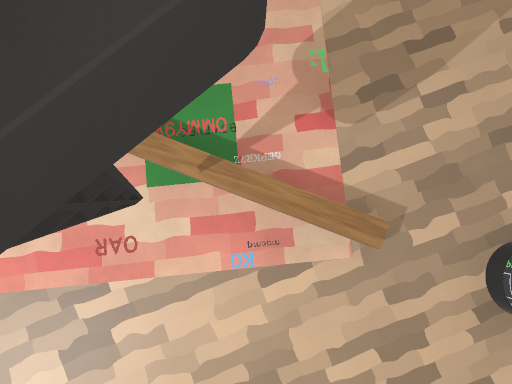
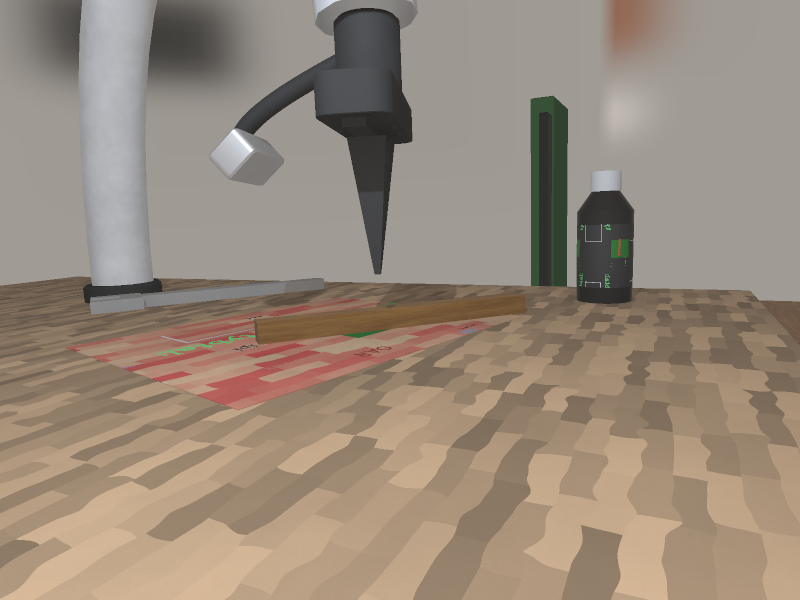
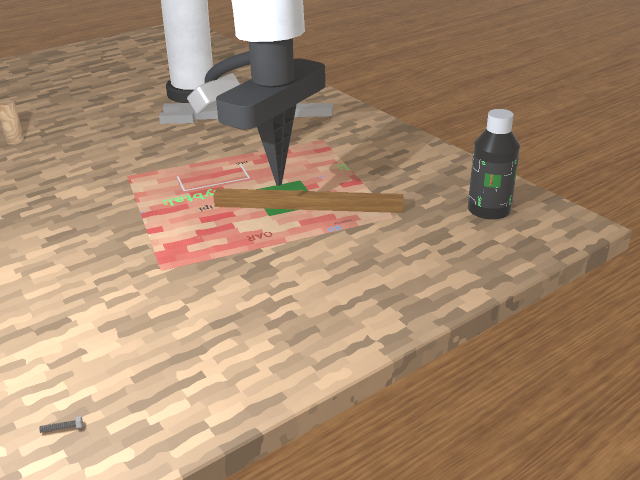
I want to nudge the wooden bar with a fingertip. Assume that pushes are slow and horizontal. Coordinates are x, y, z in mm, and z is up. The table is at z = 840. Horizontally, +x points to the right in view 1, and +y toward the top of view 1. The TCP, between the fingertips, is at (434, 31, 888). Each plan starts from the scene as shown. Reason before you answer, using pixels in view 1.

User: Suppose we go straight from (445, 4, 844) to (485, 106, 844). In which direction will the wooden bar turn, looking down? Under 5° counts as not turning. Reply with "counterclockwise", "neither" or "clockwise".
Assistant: Center of mass: (218, 173)
Path: (177, 241) to (236, 97)
Looking along the push, its line passes 9 mm left of the center of mass.
Pushing on the left turns it clockwise.
Answer: clockwise

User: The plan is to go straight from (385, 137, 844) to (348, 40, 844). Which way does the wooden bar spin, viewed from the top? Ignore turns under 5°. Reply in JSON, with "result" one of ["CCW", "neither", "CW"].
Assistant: Center of mass: (218, 173)
Path: (99, 57) to (38, 190)
Looking along the push, its line passes 113 mm right of the center of mass.
Pushing on the right turns it counterclockwise.
Answer: {"result": "CCW"}
